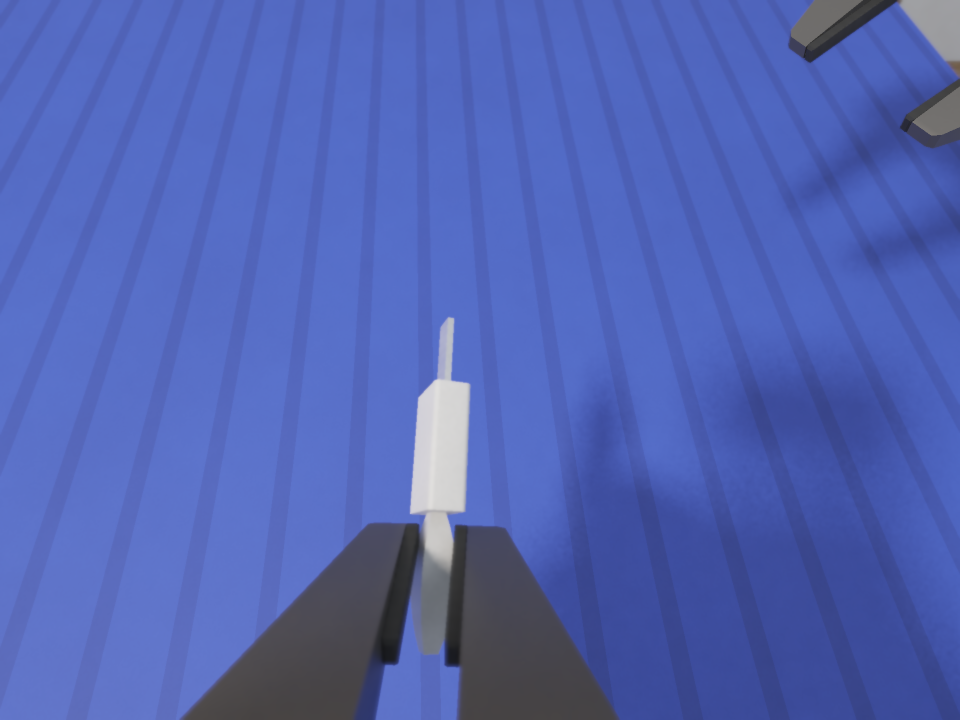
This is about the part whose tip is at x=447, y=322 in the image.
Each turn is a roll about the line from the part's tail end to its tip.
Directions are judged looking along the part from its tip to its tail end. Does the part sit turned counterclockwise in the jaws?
yes
